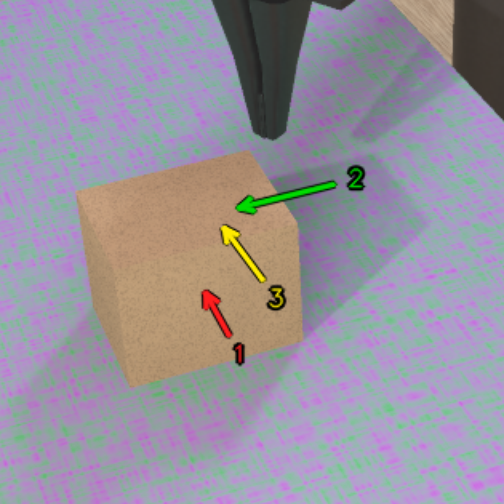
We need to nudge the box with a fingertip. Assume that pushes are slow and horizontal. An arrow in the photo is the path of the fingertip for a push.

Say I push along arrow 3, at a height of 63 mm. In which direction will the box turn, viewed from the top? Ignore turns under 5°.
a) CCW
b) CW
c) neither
a
